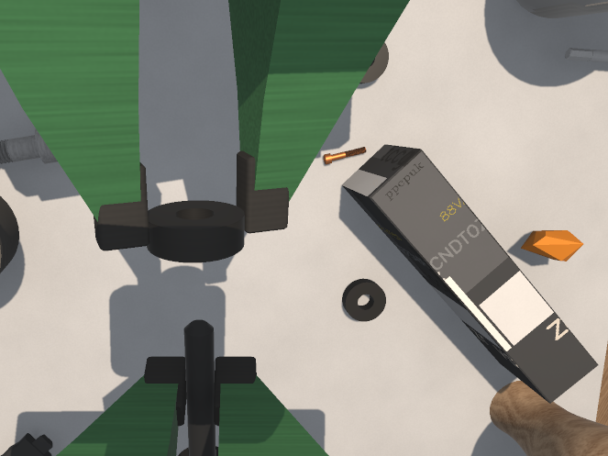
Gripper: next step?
It's lined up and straight, so slide it straight on.
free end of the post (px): (198, 323)
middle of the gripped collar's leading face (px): (195, 245)
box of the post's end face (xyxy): [189, 319, 207, 327]
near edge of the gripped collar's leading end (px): (196, 263)
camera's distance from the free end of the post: 12.5 cm
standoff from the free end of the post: 18.2 mm
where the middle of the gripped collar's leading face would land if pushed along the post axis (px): (198, 322)
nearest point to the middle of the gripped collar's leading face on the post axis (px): (196, 246)
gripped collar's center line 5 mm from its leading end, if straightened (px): (195, 222)
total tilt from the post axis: 0°
